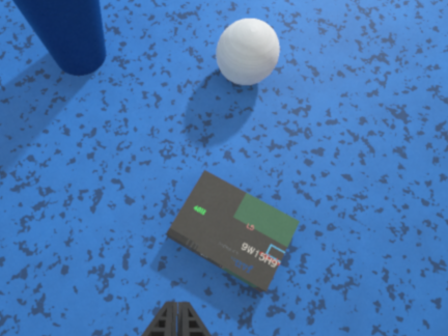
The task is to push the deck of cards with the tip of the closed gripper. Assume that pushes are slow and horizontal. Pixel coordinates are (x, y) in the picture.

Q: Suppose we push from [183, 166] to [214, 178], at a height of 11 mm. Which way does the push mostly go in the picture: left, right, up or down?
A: right

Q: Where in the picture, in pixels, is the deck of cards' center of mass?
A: [232, 229]

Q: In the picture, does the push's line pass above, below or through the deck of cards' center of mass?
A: Above it

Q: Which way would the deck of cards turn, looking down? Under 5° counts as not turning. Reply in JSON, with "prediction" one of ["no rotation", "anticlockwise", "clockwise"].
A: {"prediction": "clockwise"}
